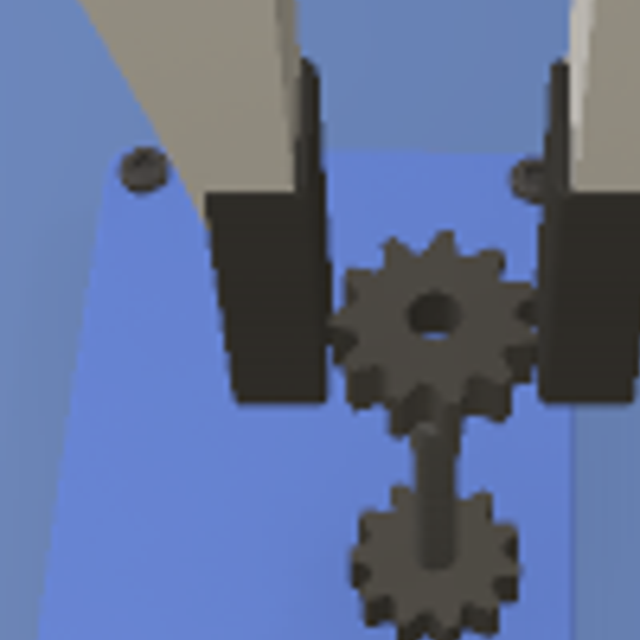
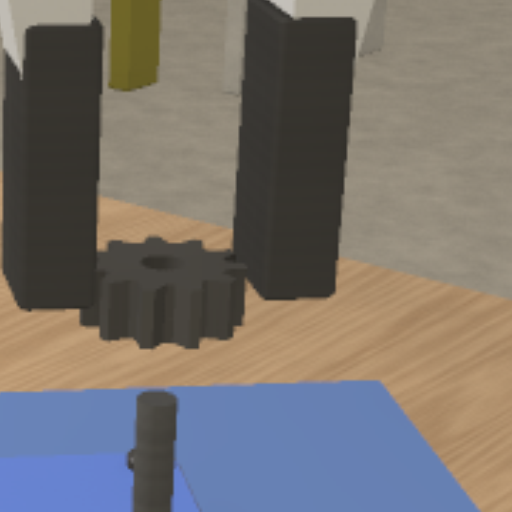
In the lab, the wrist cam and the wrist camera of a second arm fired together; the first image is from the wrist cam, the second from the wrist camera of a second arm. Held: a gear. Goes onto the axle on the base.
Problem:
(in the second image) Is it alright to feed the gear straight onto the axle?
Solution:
Yes. It's lined up and straight, so slide it straight on.
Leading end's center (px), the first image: x=434, y=357
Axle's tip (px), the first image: x=435, y=412
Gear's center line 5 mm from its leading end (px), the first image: x=434, y=328
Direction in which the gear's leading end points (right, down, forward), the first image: [0.00, 0.53, 0.85]
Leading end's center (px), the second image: x=160, y=319
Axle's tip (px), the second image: x=157, y=398
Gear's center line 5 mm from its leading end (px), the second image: x=162, y=281
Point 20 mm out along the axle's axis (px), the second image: x=164, y=245
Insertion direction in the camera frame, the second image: [0.00, 0.92, 0.39]
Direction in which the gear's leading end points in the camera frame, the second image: [0.00, 0.92, 0.39]
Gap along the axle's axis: 10.4 mm
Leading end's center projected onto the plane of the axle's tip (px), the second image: x=156, y=398
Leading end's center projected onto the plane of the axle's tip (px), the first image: x=434, y=412

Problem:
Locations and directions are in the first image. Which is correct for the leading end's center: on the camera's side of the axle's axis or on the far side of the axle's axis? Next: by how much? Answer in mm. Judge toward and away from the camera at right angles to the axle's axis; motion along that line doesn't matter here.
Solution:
0.0 mm

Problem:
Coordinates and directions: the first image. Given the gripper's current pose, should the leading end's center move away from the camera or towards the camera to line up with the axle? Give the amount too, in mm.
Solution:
0.0 mm
